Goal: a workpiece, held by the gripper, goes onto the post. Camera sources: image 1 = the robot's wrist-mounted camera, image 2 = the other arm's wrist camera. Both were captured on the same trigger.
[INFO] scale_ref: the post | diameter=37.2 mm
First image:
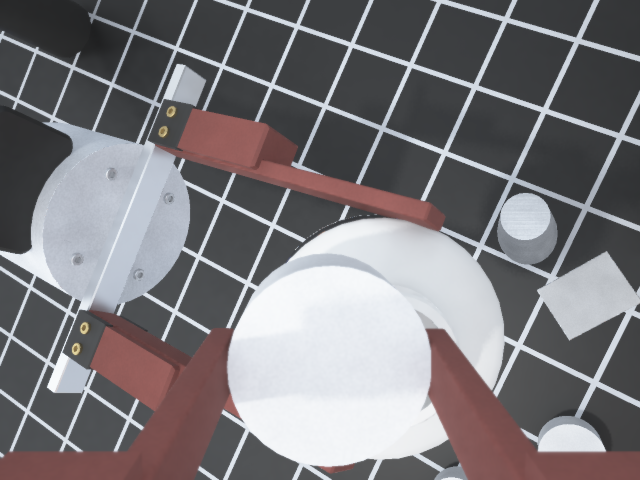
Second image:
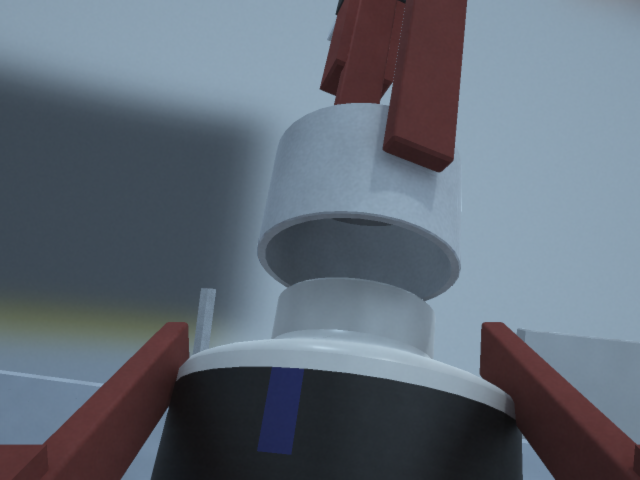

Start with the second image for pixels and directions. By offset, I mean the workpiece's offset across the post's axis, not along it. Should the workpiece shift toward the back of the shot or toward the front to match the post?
Toward the back

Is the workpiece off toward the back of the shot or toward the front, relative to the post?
Toward the front

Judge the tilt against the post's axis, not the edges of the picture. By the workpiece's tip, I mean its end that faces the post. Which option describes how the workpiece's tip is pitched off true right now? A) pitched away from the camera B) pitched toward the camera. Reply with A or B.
B

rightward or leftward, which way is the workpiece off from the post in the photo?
leftward

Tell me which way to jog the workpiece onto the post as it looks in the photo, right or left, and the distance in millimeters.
Right, 0.9 millimeters

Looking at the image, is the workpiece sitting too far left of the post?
Yes
